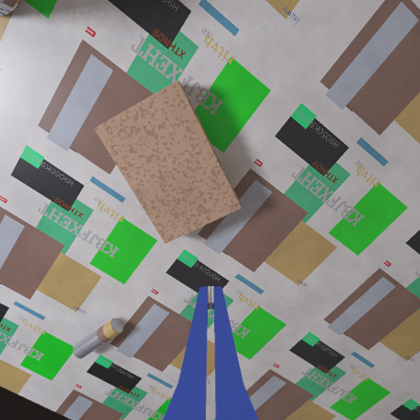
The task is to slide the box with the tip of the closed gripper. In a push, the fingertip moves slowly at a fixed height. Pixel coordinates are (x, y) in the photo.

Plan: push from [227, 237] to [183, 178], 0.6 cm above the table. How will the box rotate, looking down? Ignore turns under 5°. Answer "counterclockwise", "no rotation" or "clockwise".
no rotation
